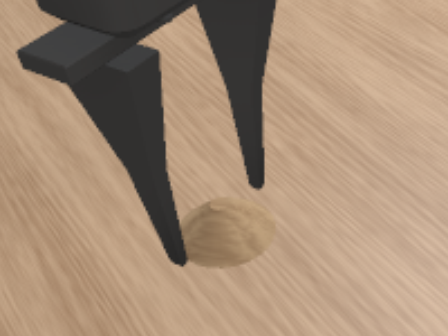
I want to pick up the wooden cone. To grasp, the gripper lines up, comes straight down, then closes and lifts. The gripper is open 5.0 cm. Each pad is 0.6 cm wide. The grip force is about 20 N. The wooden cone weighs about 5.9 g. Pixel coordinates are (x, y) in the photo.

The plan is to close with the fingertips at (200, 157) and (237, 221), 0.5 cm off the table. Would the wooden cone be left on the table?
Yes.
